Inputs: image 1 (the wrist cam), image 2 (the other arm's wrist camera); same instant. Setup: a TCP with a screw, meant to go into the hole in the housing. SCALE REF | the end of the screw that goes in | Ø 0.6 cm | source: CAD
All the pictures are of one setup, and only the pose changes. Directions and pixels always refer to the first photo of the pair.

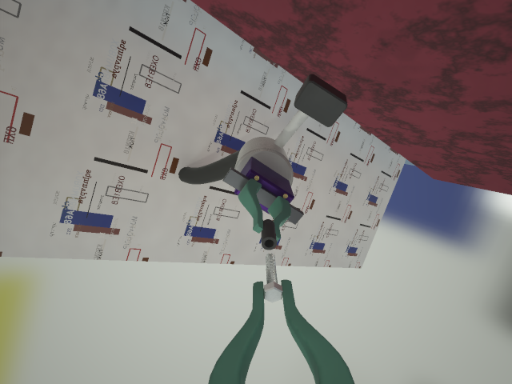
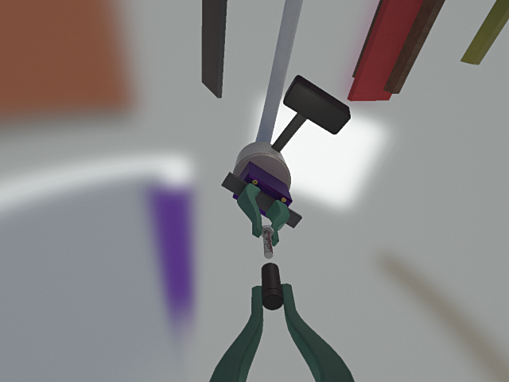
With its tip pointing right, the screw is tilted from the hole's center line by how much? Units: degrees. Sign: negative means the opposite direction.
0.0
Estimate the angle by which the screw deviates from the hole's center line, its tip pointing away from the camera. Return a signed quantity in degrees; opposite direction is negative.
0.0
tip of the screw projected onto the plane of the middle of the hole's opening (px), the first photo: [269, 243]
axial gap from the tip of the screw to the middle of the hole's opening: 14.0 mm

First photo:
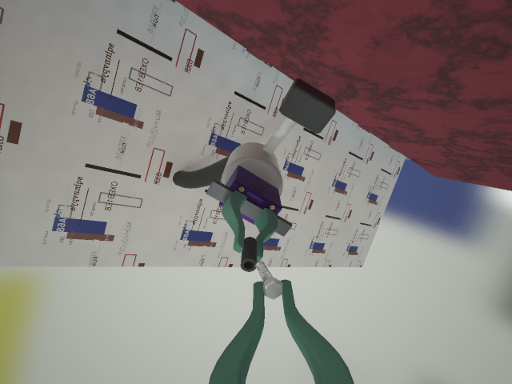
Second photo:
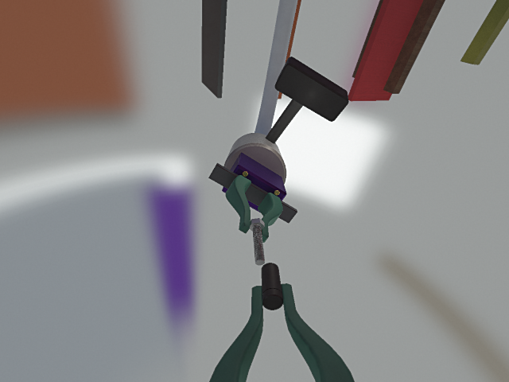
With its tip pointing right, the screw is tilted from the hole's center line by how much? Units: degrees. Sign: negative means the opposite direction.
-12.3
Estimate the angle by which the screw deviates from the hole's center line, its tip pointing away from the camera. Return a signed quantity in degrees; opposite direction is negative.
16.4
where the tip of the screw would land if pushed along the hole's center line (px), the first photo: [260, 263]
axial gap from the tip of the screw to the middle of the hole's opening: 1.1 mm

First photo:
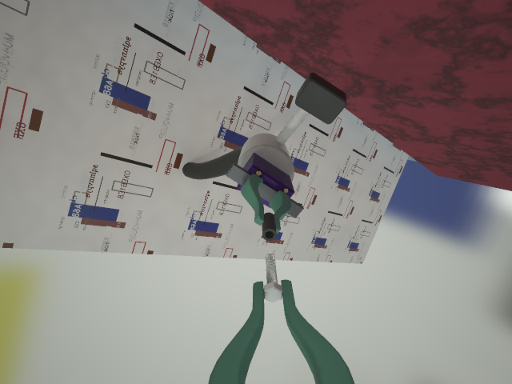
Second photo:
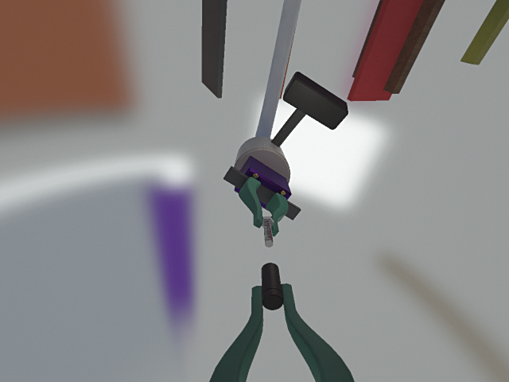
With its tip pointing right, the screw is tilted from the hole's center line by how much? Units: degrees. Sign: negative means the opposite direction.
-0.8
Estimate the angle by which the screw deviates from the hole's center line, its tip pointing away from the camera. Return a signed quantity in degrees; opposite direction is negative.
1.0
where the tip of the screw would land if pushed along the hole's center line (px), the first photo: [268, 233]
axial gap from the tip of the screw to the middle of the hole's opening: 25.6 mm

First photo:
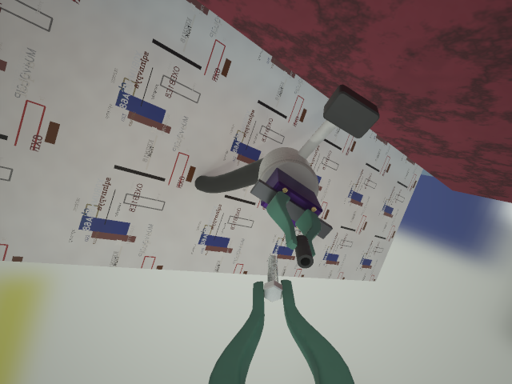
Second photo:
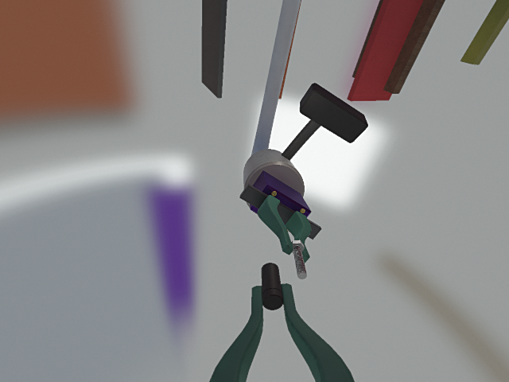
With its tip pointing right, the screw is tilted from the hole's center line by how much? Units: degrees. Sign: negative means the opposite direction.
0.6
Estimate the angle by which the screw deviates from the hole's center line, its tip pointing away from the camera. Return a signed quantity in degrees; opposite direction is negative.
2.8
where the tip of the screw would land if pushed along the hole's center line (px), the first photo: [272, 256]
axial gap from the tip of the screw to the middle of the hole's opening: 2.5 mm
